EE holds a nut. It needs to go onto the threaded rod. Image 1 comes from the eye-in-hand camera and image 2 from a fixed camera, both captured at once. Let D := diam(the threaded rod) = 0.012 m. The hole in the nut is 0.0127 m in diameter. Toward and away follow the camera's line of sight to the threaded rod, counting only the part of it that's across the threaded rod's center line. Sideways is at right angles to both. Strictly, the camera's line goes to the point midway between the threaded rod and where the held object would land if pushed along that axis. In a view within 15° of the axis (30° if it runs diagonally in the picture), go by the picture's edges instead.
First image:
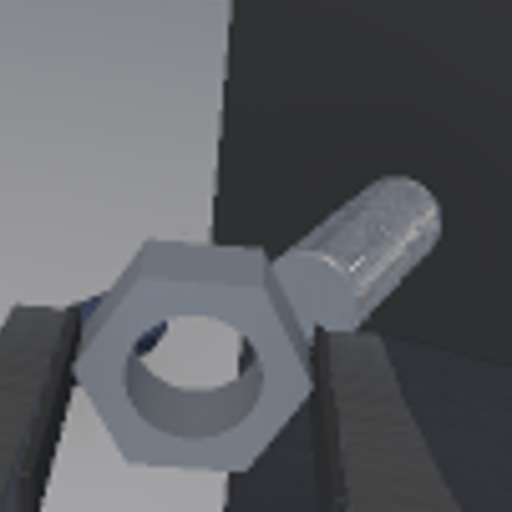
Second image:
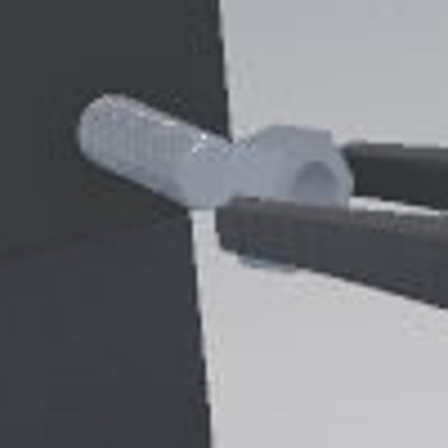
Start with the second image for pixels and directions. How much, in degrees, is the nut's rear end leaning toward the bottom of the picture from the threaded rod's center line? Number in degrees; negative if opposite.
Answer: -13
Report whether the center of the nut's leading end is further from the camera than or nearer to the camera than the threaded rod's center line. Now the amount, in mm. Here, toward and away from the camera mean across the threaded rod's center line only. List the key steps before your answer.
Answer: The second image: leading end at (256, 194), threaded rod at (213, 175)
The first image: leading end at (197, 333), threaded rod at (308, 300)
Let g be the gap along the axis, d the offset away from the second image's camera, and s the offset downward in the second image
s ≈ -0.1 mm
In the second image it looks 7.1 mm out along the axis: 0.54 g + 0.84 d = 7.1
In the first image it looks -5.1 mm across the axis (down is positive): 1.0 d + 0.05 s = -5.1
Solving: g = 21.1 mm, d = -5.1 mm
Answer: nearer, 5.1 mm
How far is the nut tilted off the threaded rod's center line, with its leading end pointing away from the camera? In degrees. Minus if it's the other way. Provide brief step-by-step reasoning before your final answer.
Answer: If it were straight, the nut would be seen about 34° from end-on
It's seen about 54° from end-on
Its rear end leans 54 - 34 = 20° further from the camera, so its leading end points nearer to the camera
Answer: -20
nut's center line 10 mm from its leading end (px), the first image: (193, 377)
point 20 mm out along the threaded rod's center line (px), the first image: (236, 366)
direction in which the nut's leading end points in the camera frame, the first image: [-0.01, -0.41, 0.91]
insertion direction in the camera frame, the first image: [0.39, -0.34, 0.86]
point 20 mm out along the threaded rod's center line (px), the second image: (278, 205)
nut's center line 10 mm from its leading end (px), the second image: (311, 202)
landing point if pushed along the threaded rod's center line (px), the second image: (188, 163)
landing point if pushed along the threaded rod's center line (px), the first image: (277, 268)
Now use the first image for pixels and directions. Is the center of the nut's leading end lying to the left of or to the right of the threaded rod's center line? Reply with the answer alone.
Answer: left
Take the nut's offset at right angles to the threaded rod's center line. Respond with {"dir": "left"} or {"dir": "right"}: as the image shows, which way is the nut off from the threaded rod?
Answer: {"dir": "left"}
